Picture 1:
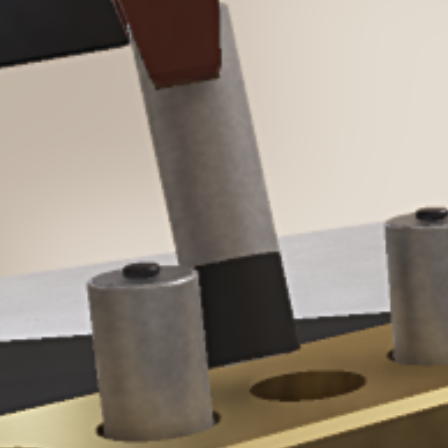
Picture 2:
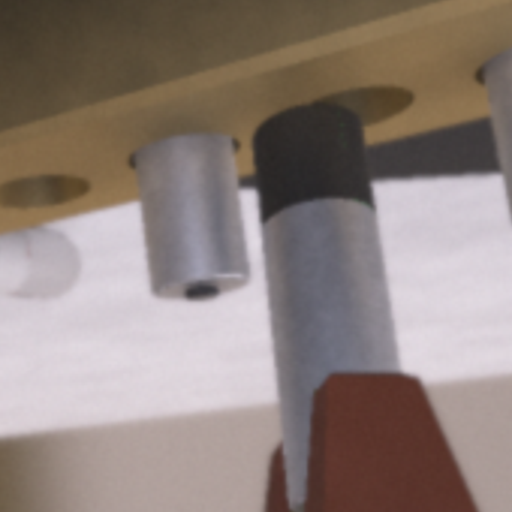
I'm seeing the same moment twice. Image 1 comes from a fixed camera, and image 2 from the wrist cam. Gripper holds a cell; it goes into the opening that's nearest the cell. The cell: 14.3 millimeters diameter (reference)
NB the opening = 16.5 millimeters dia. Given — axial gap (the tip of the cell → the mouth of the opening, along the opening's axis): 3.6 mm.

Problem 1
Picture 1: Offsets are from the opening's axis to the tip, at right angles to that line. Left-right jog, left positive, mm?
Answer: -8 mm

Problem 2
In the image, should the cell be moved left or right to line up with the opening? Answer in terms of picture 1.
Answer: Right

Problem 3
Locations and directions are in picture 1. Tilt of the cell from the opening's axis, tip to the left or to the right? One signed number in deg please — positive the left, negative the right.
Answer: -6.5

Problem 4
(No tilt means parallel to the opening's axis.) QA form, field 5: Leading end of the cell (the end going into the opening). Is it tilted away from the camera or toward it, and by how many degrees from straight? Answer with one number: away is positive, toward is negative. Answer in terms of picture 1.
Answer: -13.7°
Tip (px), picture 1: (251, 361)
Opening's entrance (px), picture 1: (308, 385)
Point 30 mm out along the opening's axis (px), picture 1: (289, 174)
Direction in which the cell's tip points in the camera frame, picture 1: [0.20, 0.98, 0.04]
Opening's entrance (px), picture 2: (350, 111)
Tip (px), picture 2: (306, 133)
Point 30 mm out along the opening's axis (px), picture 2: (385, 327)
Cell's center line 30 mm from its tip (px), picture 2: (333, 342)
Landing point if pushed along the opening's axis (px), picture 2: (302, 107)
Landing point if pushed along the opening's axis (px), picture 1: (254, 386)

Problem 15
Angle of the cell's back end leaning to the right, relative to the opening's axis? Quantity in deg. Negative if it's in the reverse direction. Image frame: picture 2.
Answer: -0.8
